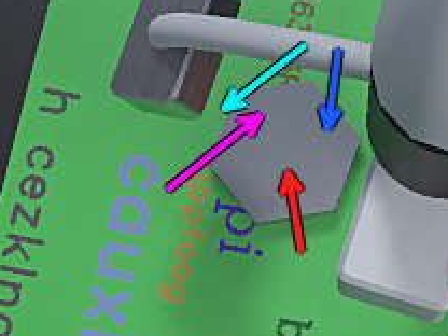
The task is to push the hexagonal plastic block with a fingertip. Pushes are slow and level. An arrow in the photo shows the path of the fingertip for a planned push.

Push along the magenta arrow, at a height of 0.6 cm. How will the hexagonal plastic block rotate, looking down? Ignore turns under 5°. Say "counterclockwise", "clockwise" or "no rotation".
clockwise
